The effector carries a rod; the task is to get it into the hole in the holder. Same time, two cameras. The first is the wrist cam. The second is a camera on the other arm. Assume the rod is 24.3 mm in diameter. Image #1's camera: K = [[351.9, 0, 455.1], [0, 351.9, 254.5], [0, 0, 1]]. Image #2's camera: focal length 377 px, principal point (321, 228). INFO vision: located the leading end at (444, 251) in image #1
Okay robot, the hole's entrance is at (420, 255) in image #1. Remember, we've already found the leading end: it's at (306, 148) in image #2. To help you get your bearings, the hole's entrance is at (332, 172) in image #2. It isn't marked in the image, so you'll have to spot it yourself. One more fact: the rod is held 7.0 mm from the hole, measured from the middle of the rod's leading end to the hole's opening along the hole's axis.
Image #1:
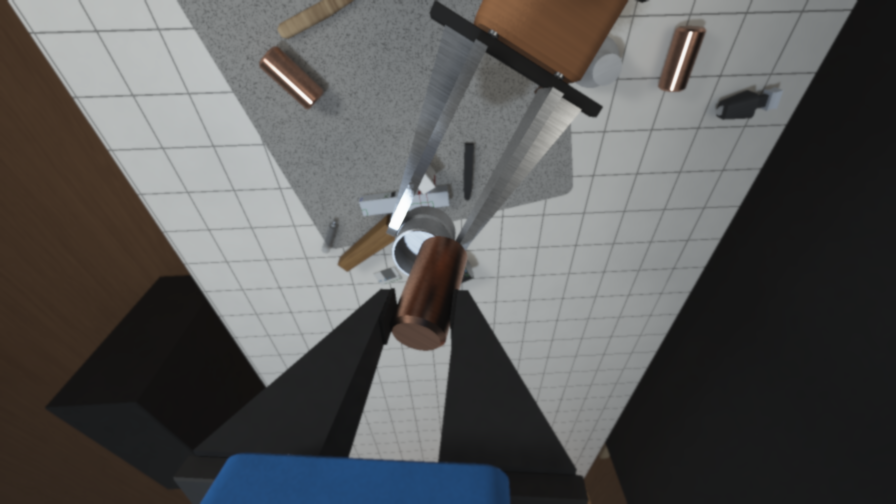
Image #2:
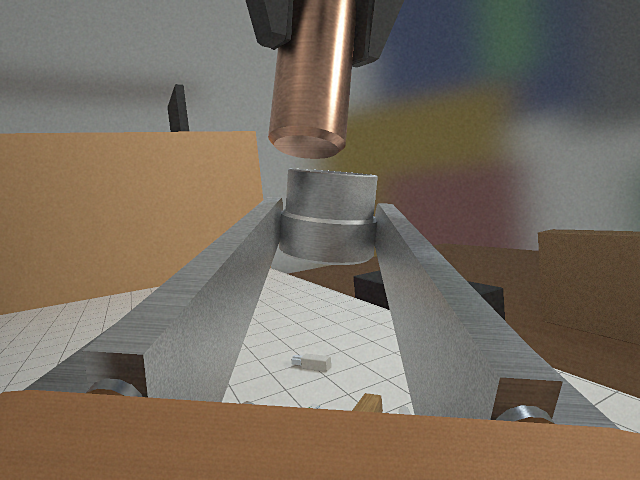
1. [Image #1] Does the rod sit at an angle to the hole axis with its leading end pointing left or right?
right

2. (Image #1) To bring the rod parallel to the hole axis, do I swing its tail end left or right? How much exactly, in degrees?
right, 4°

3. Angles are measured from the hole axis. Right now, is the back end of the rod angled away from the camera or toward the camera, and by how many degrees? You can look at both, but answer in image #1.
Away from the camera, 17 degrees

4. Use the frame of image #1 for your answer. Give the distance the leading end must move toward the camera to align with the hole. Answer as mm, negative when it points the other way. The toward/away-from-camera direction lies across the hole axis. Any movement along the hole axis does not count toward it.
-10.0

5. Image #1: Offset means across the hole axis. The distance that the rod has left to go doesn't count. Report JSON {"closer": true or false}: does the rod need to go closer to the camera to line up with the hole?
{"closer": false}

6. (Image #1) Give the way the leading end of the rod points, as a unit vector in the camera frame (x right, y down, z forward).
[0.21, -0.70, 0.68]

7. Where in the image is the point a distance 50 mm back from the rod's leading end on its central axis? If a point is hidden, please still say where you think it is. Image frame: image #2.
(320, 3)

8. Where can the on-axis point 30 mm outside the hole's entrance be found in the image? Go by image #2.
(340, 81)

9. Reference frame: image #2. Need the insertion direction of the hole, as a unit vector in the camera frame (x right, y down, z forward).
[-0.08, 0.98, 0.17]

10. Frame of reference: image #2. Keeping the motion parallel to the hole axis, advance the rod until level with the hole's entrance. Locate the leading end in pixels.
(304, 170)

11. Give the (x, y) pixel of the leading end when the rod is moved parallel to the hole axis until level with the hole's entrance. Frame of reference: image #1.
(445, 244)
